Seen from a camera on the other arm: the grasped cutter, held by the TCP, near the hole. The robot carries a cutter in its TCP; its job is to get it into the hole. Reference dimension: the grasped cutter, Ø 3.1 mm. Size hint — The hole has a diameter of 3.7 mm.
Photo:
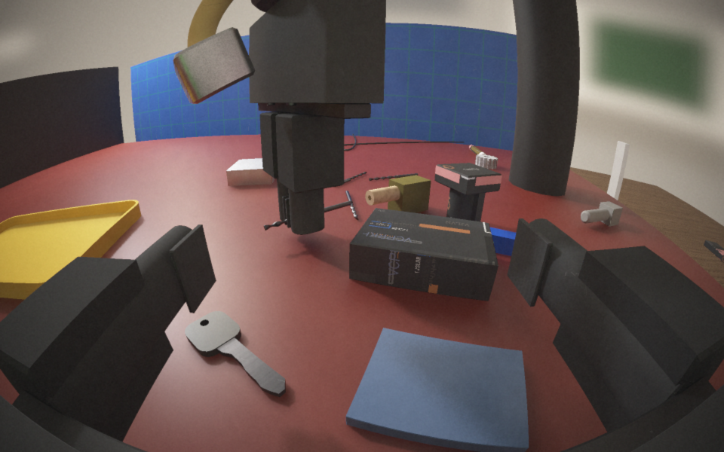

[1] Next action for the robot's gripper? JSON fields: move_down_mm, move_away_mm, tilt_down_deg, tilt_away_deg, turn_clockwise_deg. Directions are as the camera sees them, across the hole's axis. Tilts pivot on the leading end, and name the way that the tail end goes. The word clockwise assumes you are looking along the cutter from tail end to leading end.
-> {"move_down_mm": -0.7, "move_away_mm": -0.1, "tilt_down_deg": -4, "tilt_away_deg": 2, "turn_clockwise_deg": 0}
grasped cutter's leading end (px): (350, 202)
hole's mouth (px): (369, 197)
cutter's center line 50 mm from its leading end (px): (279, 223)
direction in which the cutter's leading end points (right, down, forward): [0.80, -0.27, 0.53]
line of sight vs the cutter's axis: 59°
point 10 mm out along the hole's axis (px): (357, 200)
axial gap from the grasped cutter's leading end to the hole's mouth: 15.5 mm
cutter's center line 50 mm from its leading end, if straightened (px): (277, 218)
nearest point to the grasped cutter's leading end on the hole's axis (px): (350, 201)
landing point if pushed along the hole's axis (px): (369, 198)
